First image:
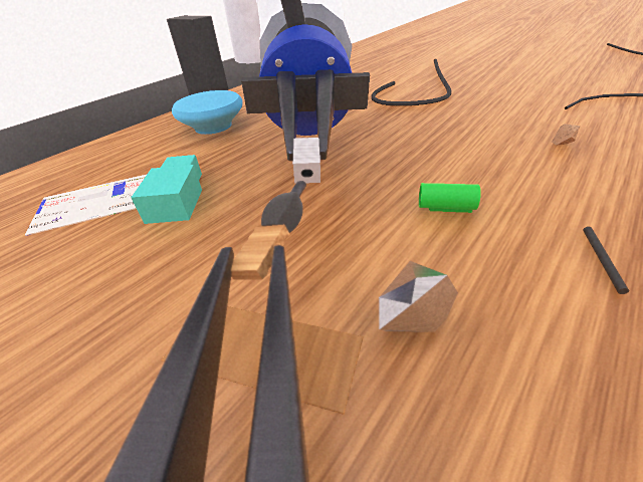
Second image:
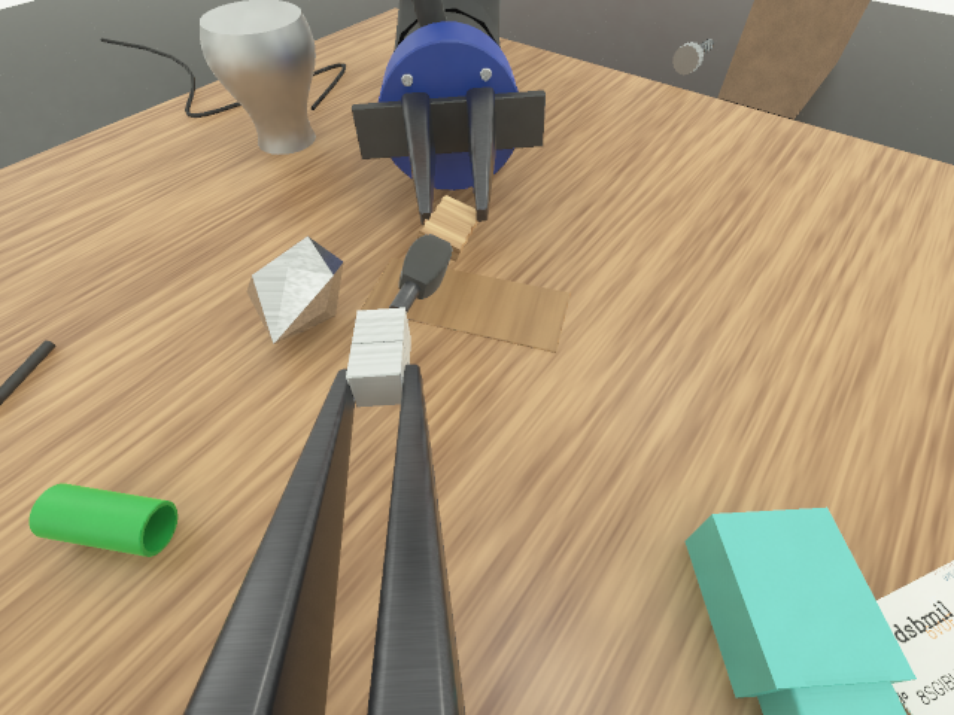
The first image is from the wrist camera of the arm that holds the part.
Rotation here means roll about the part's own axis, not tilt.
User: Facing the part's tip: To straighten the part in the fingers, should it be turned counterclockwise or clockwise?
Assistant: counterclockwise

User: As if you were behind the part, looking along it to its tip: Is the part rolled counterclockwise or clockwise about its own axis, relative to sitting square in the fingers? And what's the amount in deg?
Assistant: 21° counterclockwise
